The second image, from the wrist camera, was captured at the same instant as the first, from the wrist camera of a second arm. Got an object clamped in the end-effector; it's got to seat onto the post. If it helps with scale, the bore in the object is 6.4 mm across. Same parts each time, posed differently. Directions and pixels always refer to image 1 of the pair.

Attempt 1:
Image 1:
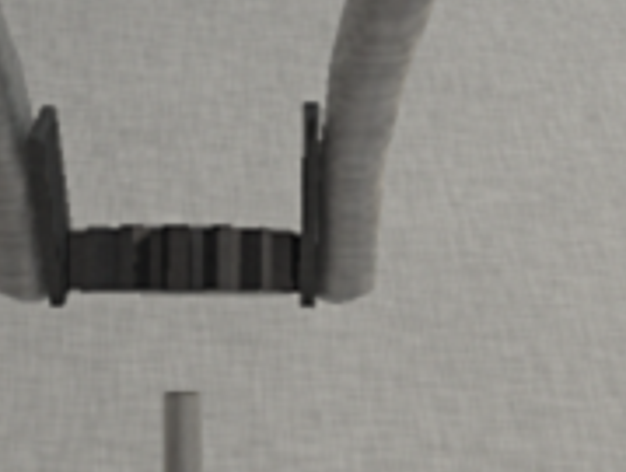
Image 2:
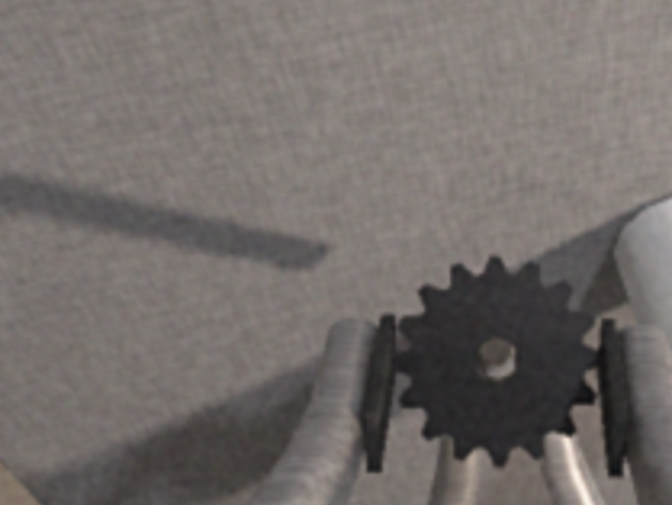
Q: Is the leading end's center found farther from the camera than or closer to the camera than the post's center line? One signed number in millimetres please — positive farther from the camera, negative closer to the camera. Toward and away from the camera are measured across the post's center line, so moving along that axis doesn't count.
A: 0.2
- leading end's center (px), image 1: x=182, y=292
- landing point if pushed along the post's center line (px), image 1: x=182, y=391

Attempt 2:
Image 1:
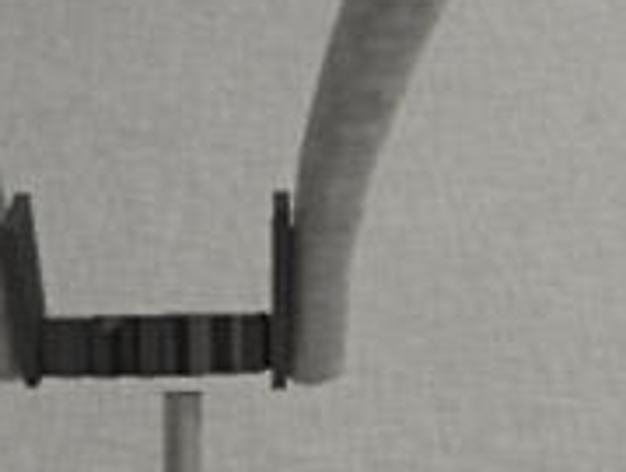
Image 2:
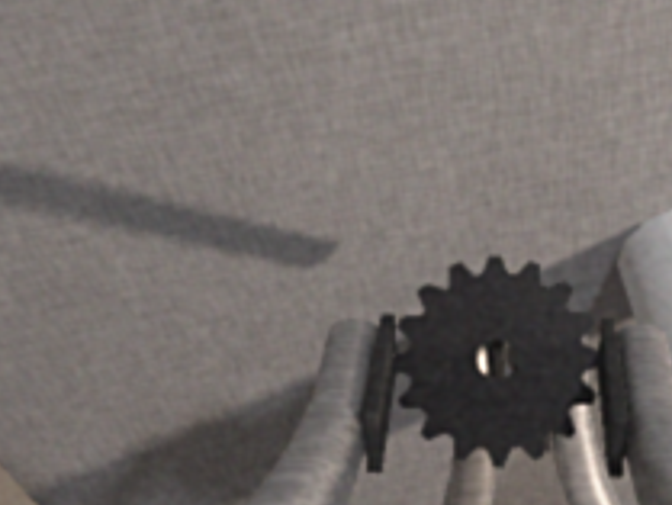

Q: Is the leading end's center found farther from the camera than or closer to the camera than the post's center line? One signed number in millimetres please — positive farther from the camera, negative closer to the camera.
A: 0.1
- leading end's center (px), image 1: x=156, y=373
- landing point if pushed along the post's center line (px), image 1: x=156, y=391

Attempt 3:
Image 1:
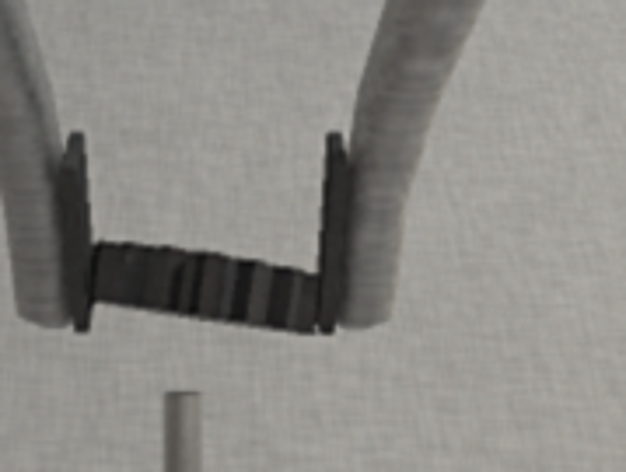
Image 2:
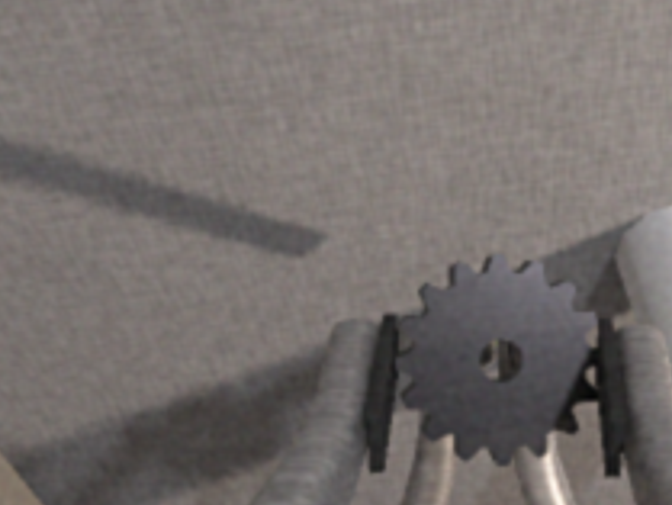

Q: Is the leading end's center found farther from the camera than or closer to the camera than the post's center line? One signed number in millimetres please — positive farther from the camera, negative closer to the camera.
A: 0.2
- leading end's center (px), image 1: x=200, y=318
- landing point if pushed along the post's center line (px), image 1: x=200, y=391

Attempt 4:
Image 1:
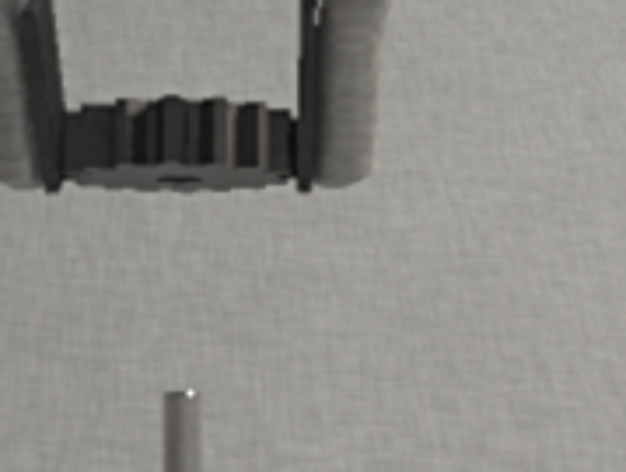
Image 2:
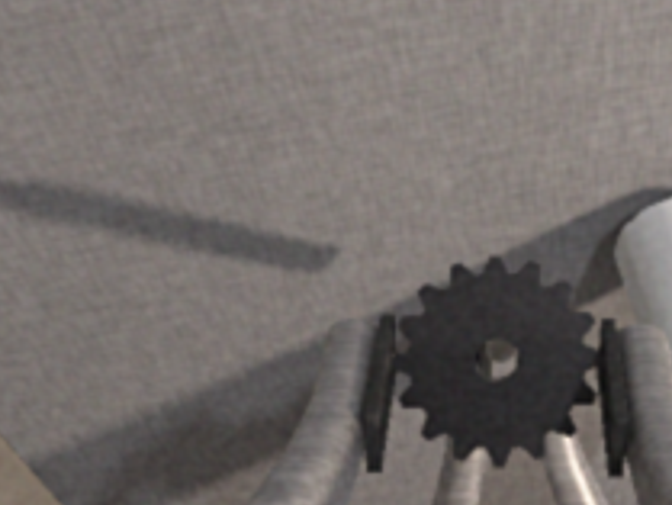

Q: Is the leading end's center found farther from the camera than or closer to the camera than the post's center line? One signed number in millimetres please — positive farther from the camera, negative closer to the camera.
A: 1.1
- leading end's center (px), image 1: x=178, y=179
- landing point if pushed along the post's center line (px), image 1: x=177, y=390

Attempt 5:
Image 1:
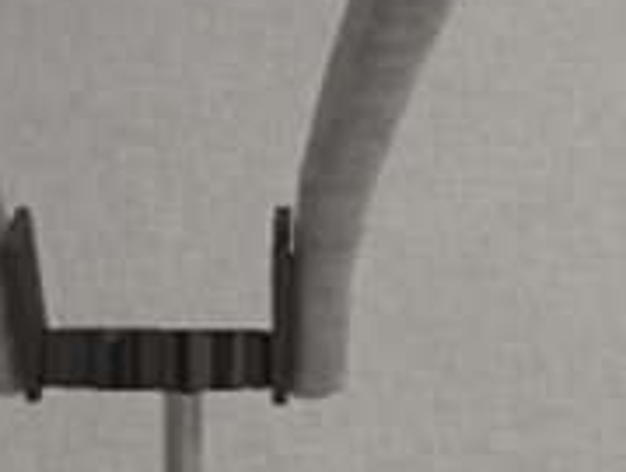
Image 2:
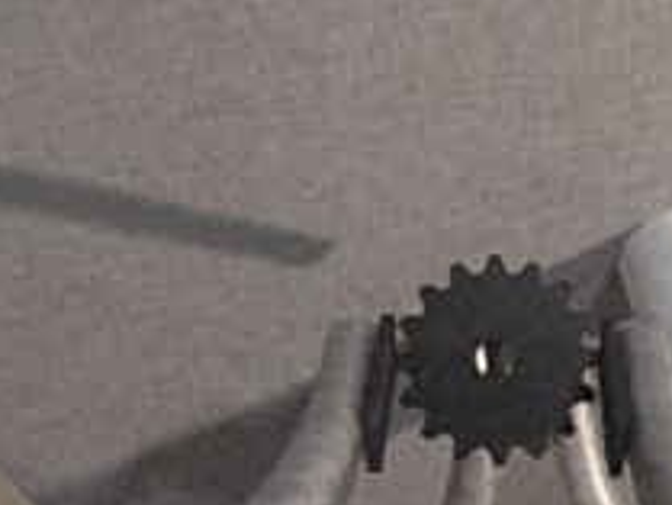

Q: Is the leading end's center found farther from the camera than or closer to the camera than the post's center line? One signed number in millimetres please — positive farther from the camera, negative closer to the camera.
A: -0.4
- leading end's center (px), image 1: x=157, y=387
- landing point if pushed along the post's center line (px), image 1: x=157, y=391
